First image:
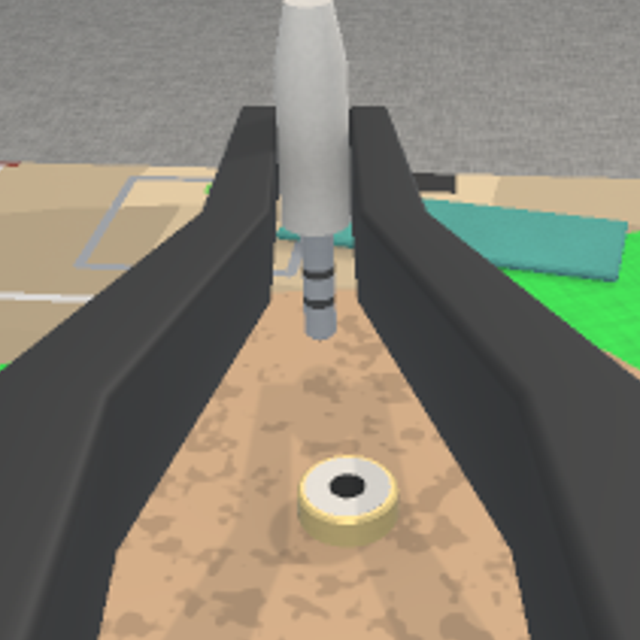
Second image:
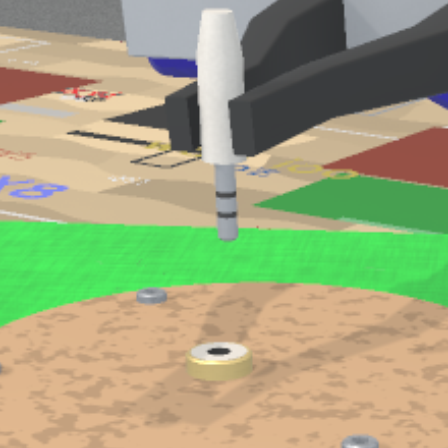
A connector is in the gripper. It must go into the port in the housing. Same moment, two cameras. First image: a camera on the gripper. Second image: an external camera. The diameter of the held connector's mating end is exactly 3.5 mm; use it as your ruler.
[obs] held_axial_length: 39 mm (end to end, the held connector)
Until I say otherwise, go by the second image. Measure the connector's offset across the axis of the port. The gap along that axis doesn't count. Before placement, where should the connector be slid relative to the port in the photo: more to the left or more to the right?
It should be slid more to the left.
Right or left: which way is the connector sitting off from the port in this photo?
right
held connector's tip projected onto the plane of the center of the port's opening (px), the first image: [326, 491]
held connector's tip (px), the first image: [320, 334]
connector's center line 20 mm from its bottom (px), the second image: [222, 124]
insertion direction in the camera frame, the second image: [-0.04, 0.91, 0.40]
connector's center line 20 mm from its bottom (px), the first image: [314, 168]
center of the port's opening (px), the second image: [219, 351]
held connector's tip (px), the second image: [228, 239]
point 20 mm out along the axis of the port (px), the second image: [213, 242]
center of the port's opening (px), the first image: [347, 486]
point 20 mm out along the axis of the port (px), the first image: [342, 334]
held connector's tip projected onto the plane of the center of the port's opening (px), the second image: [233, 351]
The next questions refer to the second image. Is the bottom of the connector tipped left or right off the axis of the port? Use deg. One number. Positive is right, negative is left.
0
